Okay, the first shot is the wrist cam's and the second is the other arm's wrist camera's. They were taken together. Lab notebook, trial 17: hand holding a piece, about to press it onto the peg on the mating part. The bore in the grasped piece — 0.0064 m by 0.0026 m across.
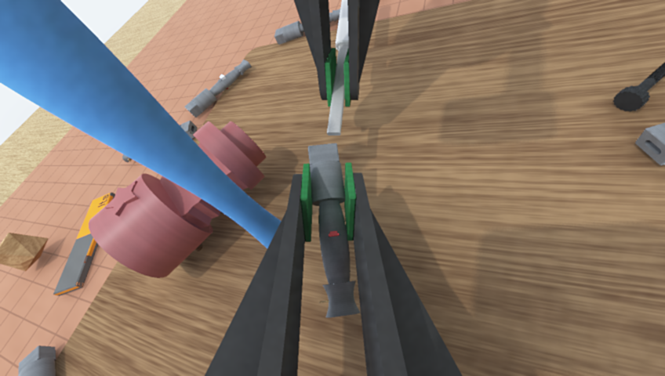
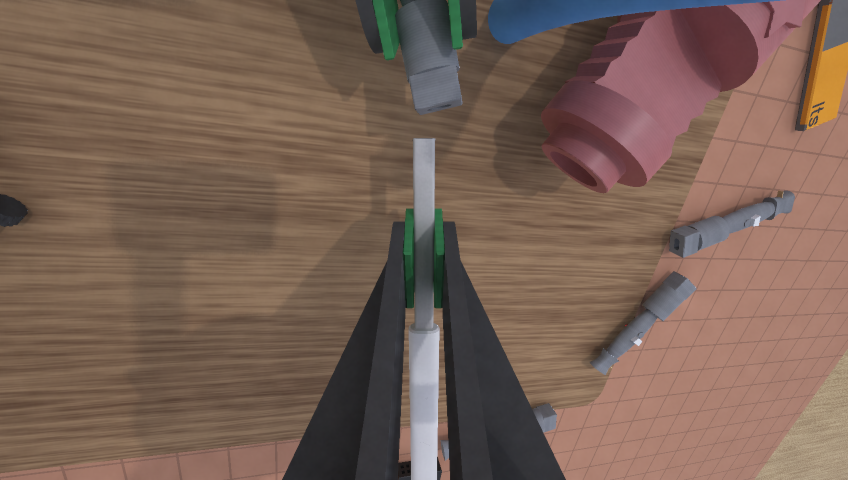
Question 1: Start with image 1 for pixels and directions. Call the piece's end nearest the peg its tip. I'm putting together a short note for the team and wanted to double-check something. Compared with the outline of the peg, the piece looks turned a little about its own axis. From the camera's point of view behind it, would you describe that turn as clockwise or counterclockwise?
Clockwise

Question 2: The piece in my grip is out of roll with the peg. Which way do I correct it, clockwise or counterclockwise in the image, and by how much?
Counterclockwise, by 6.7°.

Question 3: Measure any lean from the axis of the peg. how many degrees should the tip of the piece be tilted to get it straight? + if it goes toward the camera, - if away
-9.1°

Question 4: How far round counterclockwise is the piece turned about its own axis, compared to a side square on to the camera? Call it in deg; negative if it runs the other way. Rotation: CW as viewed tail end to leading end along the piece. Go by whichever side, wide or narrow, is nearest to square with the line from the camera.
-2.1

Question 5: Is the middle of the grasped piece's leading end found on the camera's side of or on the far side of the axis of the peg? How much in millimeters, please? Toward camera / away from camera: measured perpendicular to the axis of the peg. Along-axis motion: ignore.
1.0 mm to the far side
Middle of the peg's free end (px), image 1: [333, 133]
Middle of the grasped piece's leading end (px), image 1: [322, 148]
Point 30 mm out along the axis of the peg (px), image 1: [326, 195]
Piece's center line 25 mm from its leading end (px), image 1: [329, 205]
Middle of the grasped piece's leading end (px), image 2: [439, 107]
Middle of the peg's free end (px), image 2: [423, 138]
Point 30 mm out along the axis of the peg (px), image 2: [423, 8]
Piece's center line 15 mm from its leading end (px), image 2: [428, 47]
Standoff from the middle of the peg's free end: 7.8 mm
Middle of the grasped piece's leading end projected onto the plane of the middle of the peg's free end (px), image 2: [439, 138]
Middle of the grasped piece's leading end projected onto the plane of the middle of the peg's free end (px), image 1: [324, 134]
